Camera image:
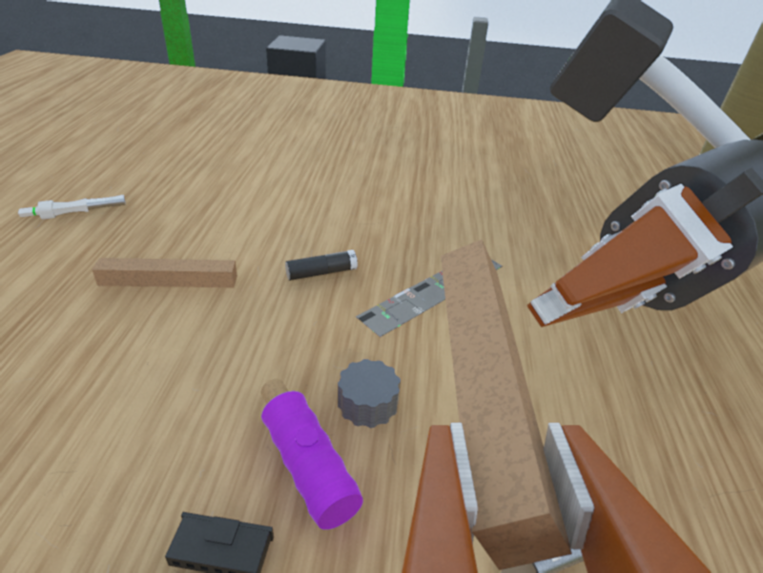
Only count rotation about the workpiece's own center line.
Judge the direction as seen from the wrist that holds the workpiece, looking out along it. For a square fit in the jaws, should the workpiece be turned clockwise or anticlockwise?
Clockwise
